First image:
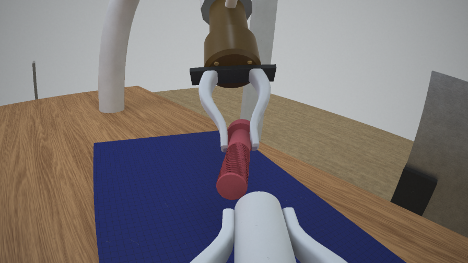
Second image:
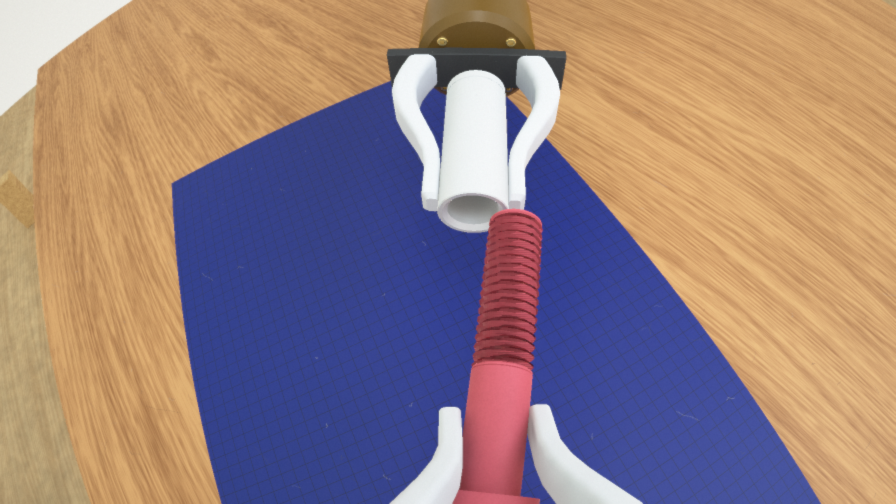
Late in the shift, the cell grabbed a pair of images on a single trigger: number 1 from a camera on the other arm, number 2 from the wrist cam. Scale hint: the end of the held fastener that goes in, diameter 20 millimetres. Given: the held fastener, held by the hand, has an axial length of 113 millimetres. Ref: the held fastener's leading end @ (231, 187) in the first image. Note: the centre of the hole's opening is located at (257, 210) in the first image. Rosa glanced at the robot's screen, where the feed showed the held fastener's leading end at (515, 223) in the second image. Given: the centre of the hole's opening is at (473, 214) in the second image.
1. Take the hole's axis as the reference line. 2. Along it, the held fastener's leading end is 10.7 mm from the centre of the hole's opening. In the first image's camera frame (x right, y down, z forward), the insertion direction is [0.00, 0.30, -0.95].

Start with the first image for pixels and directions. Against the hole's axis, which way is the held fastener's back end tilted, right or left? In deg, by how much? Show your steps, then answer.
Tip at (231, 187)
50 mm back along its center line: (237, 156)
If it were straight, that would be at (232, 156)
The difference has a component of 5.5 px right
At about 1.25 px/mm, that's 5.5 / 1.25 = 4.4 mm
Its back end leans asin(4.4 / 50) = 5° that way, so its tip points left
Answer: right, 5°
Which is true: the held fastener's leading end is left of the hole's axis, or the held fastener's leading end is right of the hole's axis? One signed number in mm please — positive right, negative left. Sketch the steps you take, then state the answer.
Tip at (231, 187), hole at (257, 210)
Gap along the axis ≈ 10.7 mm
Pushed straight in, it lands at (231, 196)
Its miss has a component of 25.4 px left
Scale that way ≈ 1.68 px/mm
Offset = 25.4 / 1.68 = 15.1 mm
Answer: -15.1
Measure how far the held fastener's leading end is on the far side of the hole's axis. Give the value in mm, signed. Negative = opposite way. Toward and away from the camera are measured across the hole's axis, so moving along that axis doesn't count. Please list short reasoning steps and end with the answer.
The first image: tip at (231, 187), hole at (257, 210)
The second image: tip at (515, 223), hole at (473, 214)
Let g be the gap along the axis, d the offset away from the first image's camera, and s the offset to the right in the first image
s ≈ -15.1 mm
In the first image it looks 16.6 mm out along the axis: 0.58 g - 0.81 d - 0.07 s = 16.6
In the second image it looks 2.8 mm out along the axis: 0.82 g + 0.57 d - 0.03 s = 2.8
Solving: g = 10.8 mm, d = -11.4 mm
Answer: -11.4
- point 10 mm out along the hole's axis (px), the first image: (256, 201)
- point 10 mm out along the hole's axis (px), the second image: (472, 235)
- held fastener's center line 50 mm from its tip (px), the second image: (503, 354)
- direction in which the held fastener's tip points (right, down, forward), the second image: [0.14, -0.86, 0.49]
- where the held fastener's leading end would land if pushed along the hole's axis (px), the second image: (515, 199)
